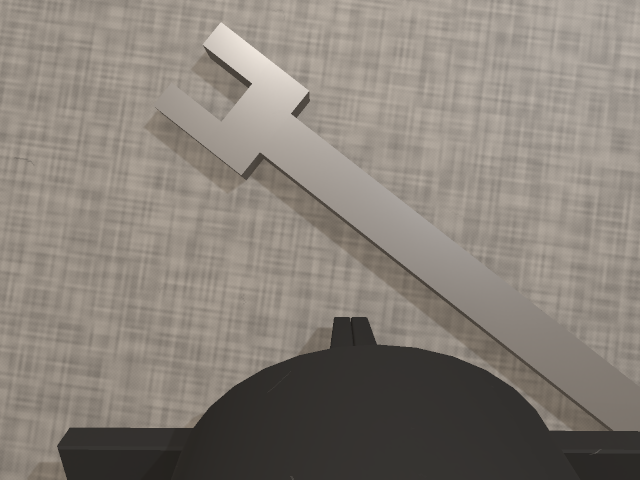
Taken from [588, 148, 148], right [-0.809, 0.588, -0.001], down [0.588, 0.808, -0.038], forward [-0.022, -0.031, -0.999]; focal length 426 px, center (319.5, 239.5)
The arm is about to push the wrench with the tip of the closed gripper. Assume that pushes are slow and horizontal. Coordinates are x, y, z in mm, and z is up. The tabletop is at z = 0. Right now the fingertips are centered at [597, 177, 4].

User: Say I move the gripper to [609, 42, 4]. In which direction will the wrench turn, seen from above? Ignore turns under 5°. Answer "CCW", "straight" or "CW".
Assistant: straight

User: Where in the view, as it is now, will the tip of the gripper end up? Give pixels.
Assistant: [90, 40]
